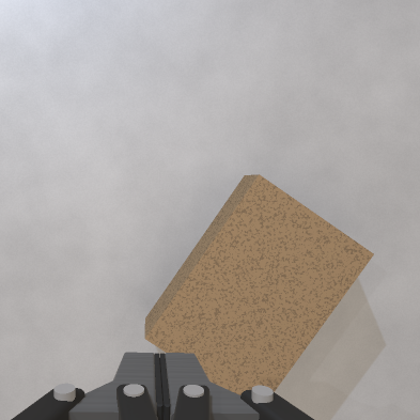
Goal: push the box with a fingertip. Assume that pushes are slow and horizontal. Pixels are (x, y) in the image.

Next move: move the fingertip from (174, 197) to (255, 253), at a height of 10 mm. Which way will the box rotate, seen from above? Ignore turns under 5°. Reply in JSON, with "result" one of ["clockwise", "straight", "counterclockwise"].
{"result": "clockwise"}
